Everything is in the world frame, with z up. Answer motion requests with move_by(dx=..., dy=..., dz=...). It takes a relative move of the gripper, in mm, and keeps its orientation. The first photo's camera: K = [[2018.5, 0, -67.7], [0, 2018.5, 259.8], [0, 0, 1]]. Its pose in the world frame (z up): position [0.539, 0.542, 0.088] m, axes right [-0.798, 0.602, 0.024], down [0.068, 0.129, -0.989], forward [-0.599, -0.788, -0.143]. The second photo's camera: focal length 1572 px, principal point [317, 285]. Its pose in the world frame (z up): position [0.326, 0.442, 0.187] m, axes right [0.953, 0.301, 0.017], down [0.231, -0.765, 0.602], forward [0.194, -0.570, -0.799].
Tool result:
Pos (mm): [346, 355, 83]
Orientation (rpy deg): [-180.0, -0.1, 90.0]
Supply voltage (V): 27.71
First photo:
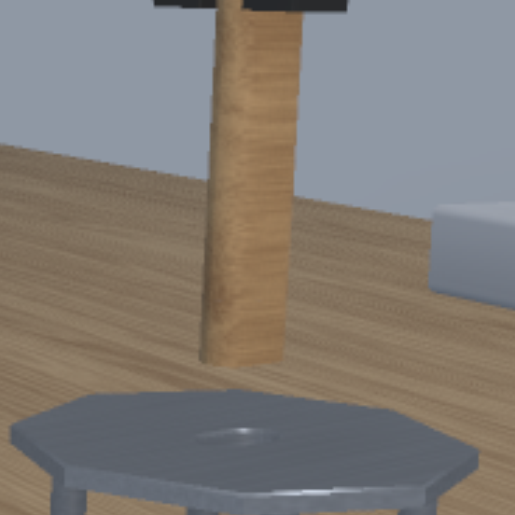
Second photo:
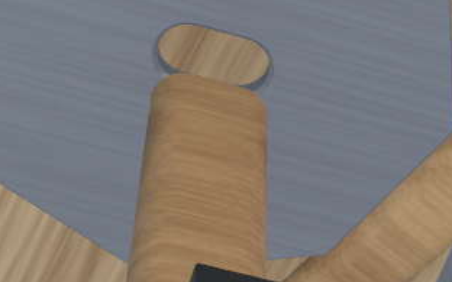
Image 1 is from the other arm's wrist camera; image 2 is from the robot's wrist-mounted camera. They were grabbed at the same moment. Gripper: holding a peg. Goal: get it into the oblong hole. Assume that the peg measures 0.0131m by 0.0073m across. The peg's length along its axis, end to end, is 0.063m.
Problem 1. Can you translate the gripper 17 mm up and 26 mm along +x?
move_by(dx=26, dy=0, dz=17)

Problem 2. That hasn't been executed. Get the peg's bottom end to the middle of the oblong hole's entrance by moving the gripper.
move_by(dx=0, dy=0, dz=-11)

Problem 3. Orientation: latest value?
[-180.0, -0.1, 90.0]
